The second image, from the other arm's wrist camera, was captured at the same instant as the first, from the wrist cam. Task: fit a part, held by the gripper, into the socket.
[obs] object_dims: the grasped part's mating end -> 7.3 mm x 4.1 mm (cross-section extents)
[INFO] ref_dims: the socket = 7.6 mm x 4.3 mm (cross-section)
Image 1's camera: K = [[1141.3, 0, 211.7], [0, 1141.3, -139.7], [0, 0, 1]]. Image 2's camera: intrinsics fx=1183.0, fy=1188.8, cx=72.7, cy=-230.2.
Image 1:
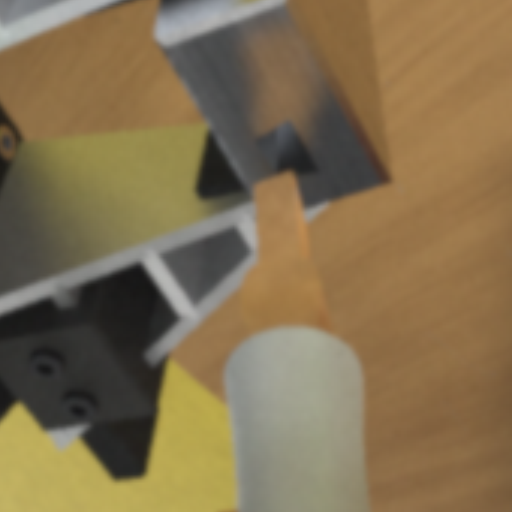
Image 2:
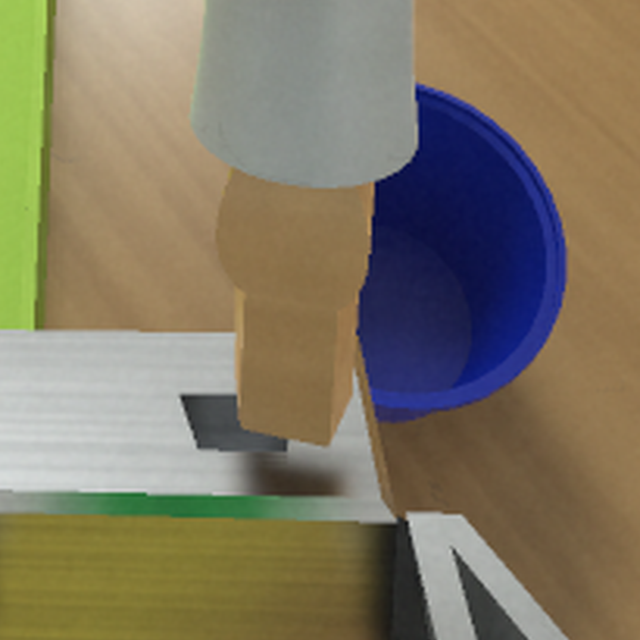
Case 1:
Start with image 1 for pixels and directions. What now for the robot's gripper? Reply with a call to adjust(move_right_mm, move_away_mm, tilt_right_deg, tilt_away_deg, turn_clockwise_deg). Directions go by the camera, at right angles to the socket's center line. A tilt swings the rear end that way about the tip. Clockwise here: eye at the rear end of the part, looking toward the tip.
adjust(0.7, -3.4, -3, 0, -13)
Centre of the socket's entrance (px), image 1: (285, 152)
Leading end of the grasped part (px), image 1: (279, 199)
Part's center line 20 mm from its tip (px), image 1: (292, 374)
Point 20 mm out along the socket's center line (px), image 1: (289, 316)
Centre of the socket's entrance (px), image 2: (239, 422)
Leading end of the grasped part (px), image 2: (288, 412)
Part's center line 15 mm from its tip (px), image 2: (298, 203)
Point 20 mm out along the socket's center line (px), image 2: (240, 158)
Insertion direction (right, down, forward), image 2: [0.04, 0.94, 0.33]
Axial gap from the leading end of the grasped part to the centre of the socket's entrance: 3.0 mm
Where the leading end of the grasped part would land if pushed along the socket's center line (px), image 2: (287, 449)
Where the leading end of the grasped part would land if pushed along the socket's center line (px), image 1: (279, 177)
